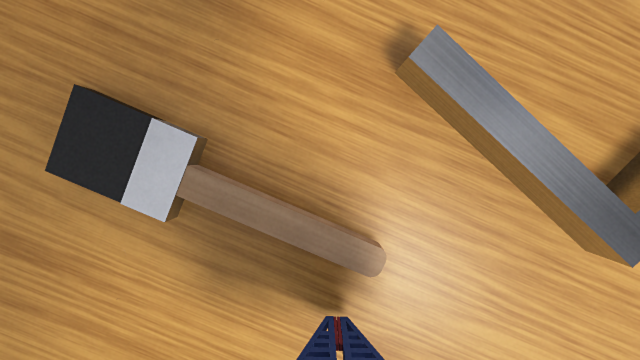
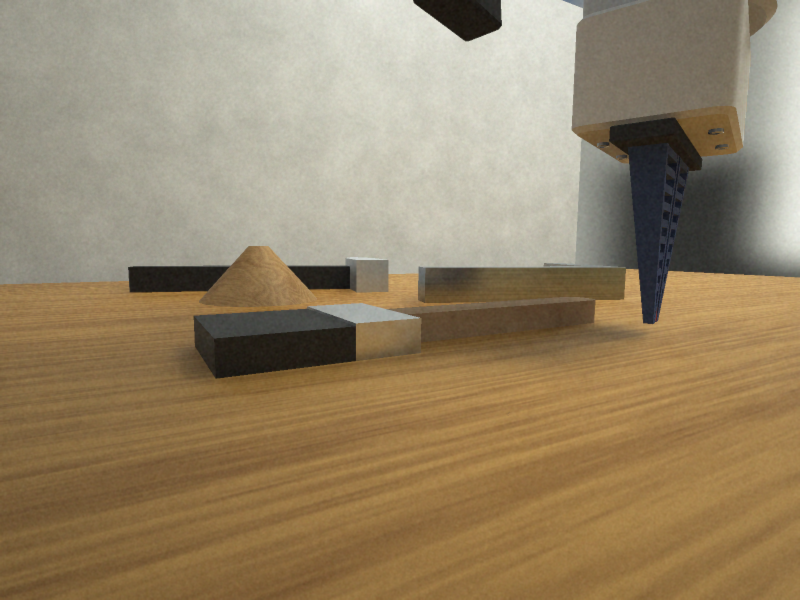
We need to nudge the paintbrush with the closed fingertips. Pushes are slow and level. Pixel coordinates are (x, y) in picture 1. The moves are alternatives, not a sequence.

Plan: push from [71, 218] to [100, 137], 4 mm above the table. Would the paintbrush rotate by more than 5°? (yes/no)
yes

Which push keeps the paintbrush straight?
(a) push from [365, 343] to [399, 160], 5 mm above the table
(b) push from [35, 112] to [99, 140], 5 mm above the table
(b)

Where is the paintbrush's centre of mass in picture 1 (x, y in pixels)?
[192, 181]

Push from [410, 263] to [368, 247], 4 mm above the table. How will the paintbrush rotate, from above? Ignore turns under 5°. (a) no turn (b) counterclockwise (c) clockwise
a

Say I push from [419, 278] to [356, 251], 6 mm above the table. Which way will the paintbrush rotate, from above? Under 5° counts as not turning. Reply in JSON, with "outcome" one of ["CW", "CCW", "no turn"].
{"outcome": "no turn"}

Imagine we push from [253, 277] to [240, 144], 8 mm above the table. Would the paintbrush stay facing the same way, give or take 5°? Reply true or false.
false

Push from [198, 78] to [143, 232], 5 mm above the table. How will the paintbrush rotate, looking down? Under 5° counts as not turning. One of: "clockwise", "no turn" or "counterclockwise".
counterclockwise

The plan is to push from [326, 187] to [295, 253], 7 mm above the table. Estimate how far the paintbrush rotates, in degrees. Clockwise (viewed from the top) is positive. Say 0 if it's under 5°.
15

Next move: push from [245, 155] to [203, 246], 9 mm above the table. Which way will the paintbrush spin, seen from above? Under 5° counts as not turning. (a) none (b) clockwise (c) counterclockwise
b

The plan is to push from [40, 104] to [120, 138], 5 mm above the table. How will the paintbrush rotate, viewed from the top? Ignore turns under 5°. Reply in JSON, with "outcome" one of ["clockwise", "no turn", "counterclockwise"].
{"outcome": "no turn"}
